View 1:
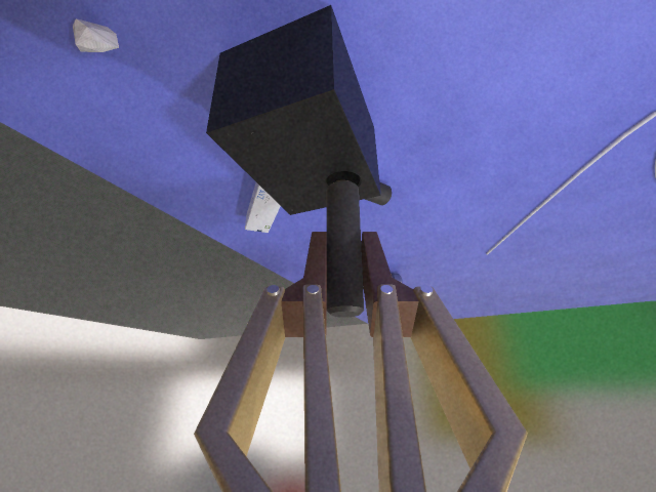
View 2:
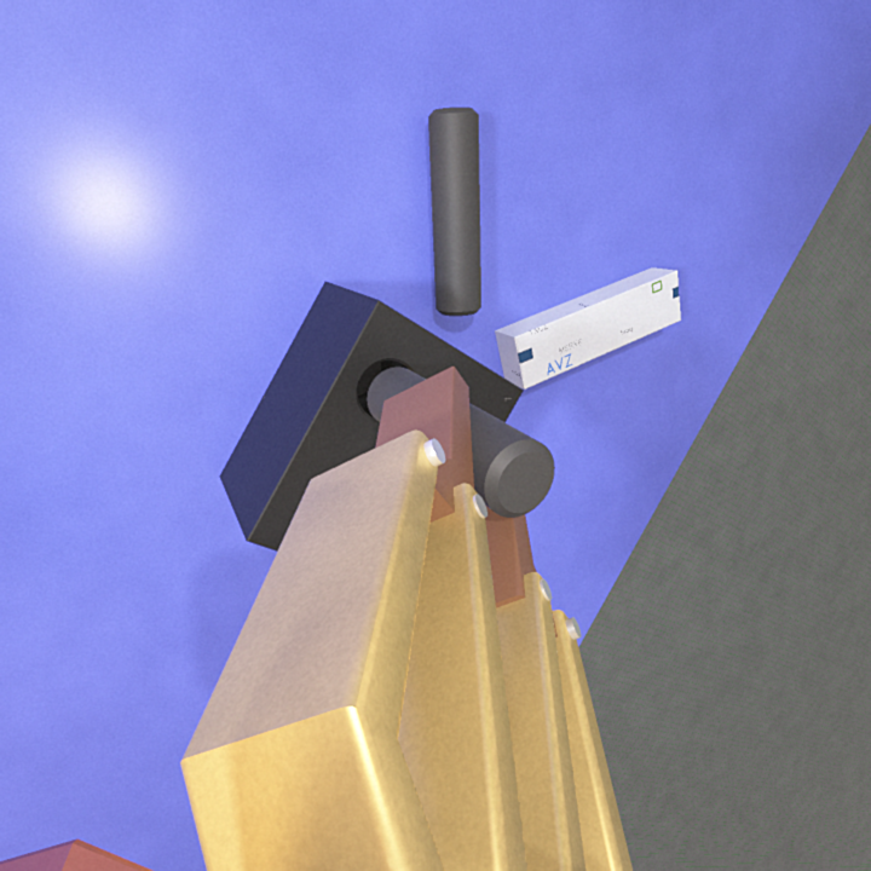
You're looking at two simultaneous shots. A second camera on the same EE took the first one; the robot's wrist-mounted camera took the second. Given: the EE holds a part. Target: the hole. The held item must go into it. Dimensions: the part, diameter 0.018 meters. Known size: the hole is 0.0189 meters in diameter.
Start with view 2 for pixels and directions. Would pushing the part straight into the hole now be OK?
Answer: Yes. It's lined up and straight, so guide it straight in.
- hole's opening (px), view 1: (343, 182)
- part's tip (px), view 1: (342, 187)
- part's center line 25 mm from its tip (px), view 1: (343, 227)
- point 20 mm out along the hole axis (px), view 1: (344, 213)
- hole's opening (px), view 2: (388, 391)
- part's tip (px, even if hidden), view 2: (392, 394)
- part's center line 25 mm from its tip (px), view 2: (429, 418)
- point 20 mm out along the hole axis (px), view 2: (414, 408)
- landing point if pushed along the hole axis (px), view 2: (388, 392)
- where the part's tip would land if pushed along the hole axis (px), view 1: (342, 182)
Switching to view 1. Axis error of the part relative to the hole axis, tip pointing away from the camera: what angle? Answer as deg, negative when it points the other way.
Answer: 0
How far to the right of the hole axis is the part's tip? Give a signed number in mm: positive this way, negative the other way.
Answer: -0.4
